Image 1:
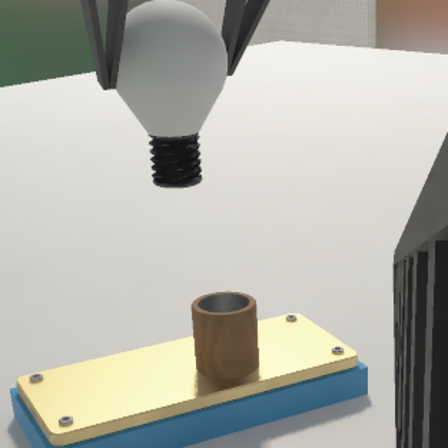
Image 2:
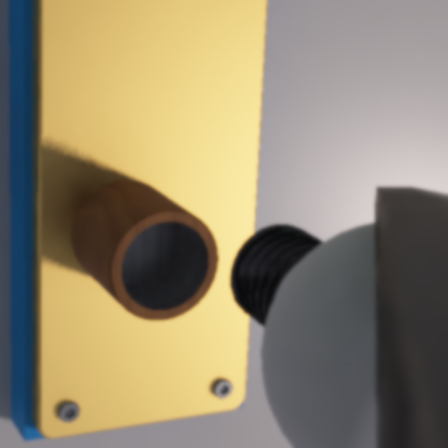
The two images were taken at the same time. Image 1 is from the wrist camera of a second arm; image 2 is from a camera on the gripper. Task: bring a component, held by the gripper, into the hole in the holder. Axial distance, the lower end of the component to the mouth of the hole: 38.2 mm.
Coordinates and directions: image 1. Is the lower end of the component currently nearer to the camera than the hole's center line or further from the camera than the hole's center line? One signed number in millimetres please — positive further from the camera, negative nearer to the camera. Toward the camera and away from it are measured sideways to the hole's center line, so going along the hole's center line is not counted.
-4.2
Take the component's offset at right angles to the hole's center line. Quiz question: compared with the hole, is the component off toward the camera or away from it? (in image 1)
Toward it
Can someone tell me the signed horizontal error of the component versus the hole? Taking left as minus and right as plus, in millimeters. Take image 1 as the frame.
-10.5 mm
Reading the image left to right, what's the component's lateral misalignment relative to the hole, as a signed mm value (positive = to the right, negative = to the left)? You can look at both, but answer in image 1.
-10.5 mm
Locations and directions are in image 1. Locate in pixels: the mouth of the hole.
[223, 302]
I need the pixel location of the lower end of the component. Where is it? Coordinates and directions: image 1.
[177, 182]
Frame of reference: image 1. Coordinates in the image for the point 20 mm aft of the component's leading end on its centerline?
[171, 108]
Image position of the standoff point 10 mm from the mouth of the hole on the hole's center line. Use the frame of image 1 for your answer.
[221, 271]
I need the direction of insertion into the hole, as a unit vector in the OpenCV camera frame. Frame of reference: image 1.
[0.01, 0.91, 0.41]
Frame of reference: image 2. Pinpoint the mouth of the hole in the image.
[166, 266]
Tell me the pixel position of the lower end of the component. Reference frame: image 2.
[274, 271]
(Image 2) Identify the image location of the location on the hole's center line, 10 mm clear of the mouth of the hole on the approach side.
[189, 285]
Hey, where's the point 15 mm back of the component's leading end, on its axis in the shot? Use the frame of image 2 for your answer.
[327, 307]
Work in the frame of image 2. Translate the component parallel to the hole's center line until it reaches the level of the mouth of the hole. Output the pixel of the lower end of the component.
[168, 199]
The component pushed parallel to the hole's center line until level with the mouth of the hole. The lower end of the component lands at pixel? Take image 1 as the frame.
[188, 310]
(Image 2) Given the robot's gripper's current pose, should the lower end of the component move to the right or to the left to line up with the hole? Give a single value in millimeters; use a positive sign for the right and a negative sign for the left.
-0.9
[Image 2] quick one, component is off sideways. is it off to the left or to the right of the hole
to the right
